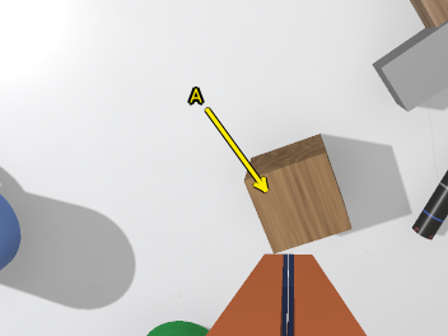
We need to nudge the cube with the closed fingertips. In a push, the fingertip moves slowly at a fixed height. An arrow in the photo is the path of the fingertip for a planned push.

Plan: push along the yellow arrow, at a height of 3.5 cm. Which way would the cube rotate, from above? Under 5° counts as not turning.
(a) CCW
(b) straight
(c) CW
a
